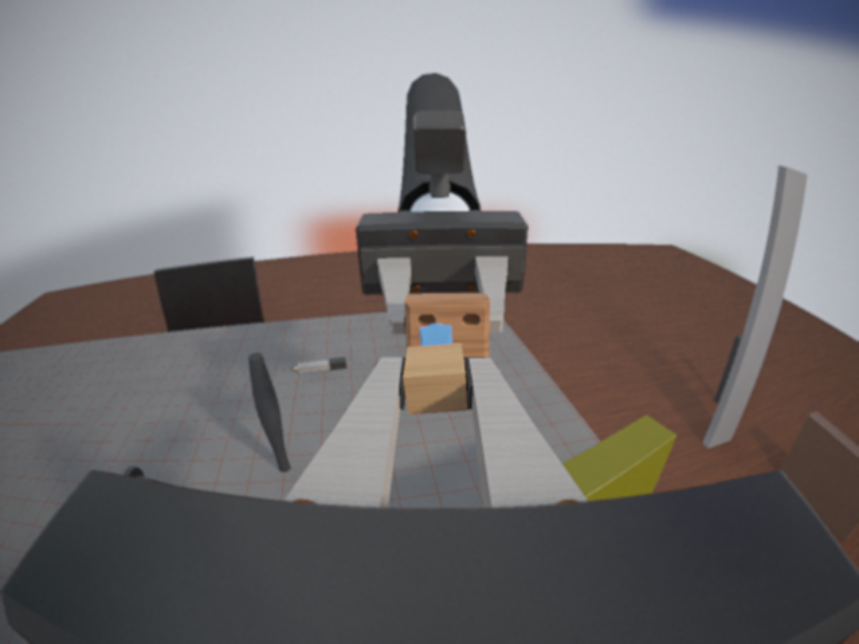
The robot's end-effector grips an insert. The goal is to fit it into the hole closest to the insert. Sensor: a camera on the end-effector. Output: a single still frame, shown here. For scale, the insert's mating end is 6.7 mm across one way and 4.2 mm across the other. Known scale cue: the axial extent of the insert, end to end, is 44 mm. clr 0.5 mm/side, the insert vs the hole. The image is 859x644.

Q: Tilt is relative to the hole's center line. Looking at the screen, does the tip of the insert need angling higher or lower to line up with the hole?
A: Lower
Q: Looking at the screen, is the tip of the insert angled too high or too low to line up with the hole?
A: Too high
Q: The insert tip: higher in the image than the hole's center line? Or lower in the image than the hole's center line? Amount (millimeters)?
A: 3.0 mm higher
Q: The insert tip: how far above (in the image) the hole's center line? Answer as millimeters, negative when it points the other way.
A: 3.0
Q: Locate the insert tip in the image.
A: [436, 328]
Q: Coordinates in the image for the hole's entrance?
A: [426, 320]
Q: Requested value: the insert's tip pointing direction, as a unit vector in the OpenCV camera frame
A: [0.00, -0.41, 0.91]
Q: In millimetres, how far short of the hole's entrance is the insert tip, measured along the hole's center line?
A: Hard to tell when looking along the axis: about 9 to 28 mm. A look from the side would help.
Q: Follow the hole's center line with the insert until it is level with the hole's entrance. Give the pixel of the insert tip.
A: [436, 313]
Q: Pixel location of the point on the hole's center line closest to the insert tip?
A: [424, 336]
